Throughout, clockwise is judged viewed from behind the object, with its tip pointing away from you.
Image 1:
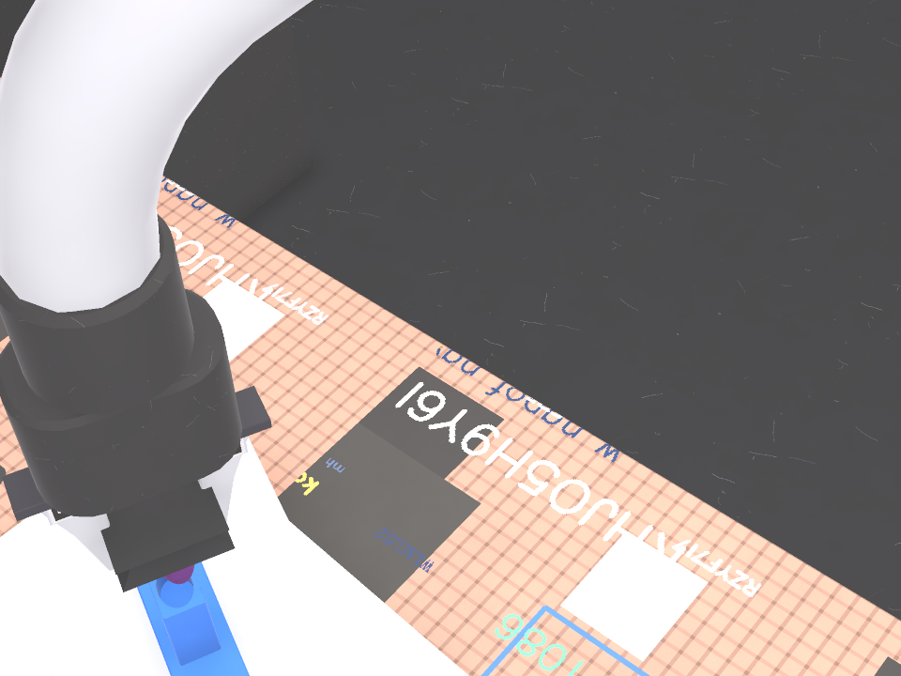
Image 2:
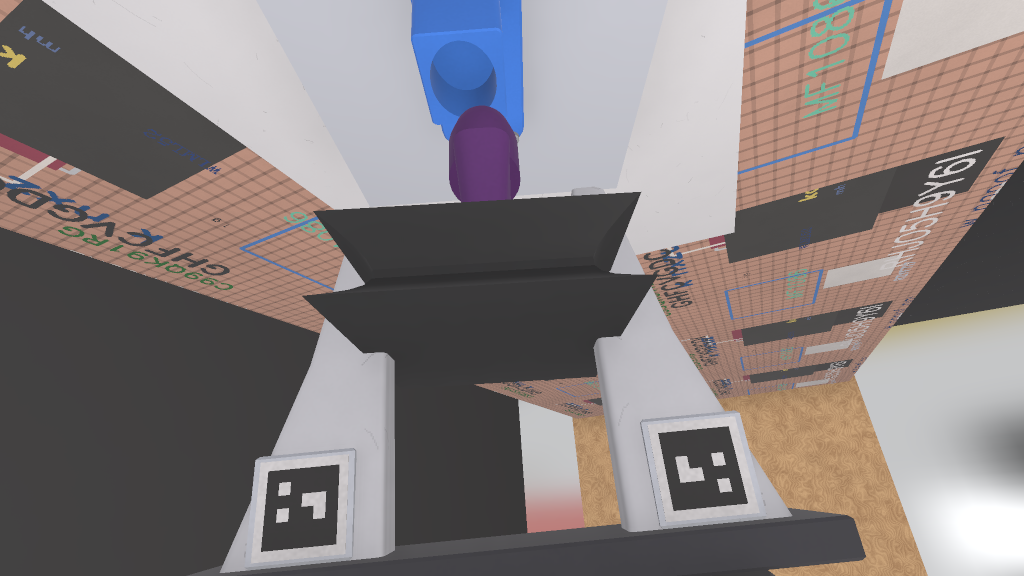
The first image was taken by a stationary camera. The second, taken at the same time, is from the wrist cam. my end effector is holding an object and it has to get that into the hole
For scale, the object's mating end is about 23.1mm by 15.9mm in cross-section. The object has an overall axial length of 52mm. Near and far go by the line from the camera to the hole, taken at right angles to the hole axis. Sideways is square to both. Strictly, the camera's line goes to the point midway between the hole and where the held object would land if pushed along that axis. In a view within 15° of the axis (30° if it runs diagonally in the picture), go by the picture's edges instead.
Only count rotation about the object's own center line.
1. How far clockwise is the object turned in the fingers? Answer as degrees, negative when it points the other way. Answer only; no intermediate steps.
+1
